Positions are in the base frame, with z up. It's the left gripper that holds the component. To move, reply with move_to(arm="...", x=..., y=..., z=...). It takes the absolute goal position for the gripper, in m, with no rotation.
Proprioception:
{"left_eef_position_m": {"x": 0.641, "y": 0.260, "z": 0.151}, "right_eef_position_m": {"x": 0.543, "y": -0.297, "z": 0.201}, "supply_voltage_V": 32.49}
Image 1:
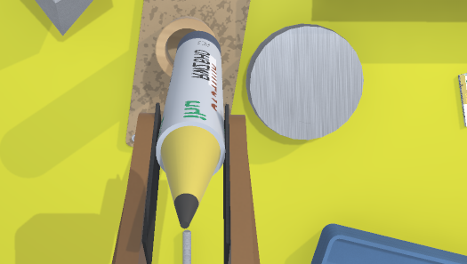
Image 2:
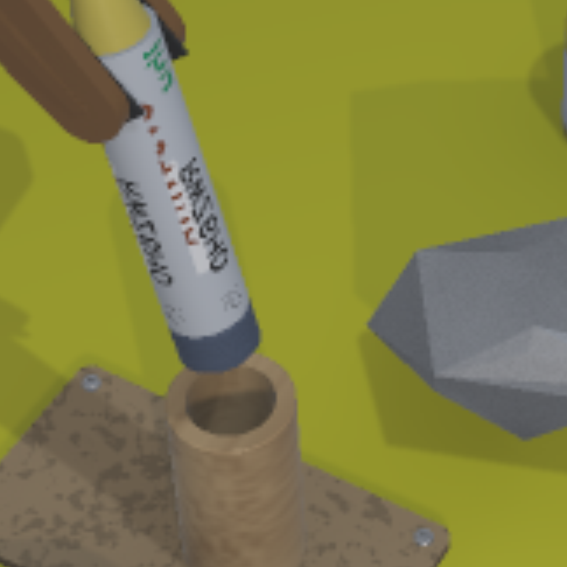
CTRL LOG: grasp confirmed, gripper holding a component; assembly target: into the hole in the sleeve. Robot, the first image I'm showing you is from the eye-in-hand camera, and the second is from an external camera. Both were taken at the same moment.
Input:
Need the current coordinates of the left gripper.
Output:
{"x": 0.641, "y": 0.260, "z": 0.151}
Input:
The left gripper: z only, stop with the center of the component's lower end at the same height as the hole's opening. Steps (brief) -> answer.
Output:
Now at {"x": 0.641, "y": 0.260, "z": 0.151}
Move by {"x": 0.000, "y": 0.000, "z": -0.025}
x: 0.641 + 0.000 = 0.641
y: 0.260 + 0.000 = 0.260
z: 0.151 - 0.025 = 0.126
Final answer: move_to(arm="left", x=0.641, y=0.260, z=0.126)
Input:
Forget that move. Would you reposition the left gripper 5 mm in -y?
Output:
move_to(arm="left", x=0.641, y=0.255, z=0.151)
